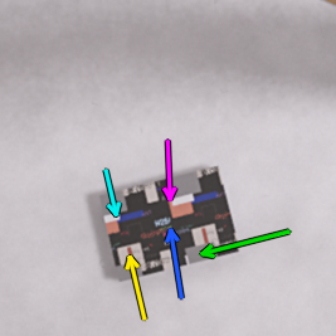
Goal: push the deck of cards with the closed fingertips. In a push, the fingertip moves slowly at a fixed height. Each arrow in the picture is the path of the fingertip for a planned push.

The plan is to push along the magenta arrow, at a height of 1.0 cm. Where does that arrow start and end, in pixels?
From (167, 141) to (170, 198)

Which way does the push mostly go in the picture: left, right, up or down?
down

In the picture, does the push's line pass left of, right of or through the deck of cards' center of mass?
Through it

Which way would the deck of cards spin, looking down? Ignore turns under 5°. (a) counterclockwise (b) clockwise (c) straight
c
